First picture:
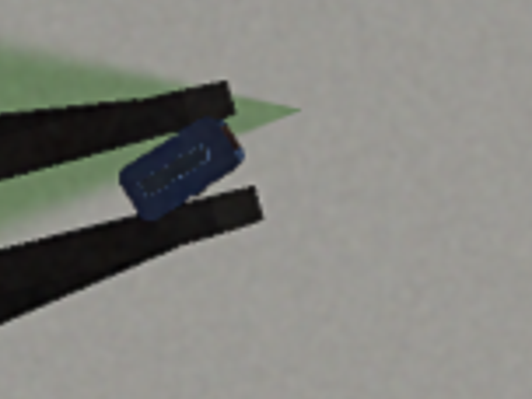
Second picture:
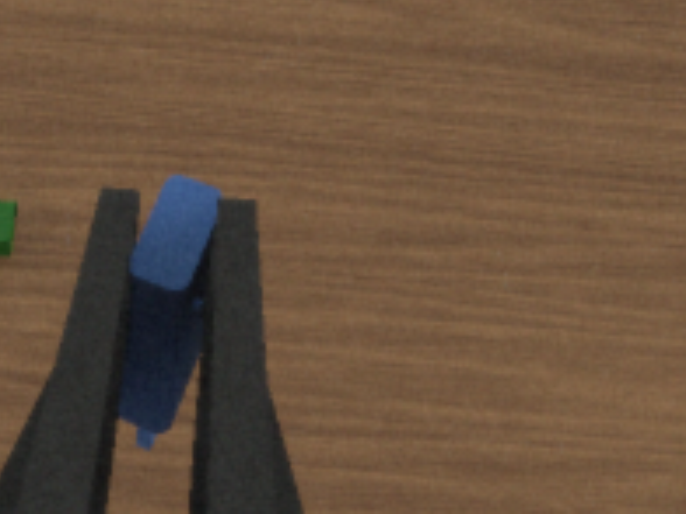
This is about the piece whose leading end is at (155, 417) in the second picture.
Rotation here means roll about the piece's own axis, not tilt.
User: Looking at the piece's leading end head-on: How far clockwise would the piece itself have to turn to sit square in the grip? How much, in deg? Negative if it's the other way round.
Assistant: 17
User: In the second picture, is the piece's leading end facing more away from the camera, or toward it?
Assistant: Away
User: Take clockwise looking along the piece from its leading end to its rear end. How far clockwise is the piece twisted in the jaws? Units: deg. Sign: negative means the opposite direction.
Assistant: -17
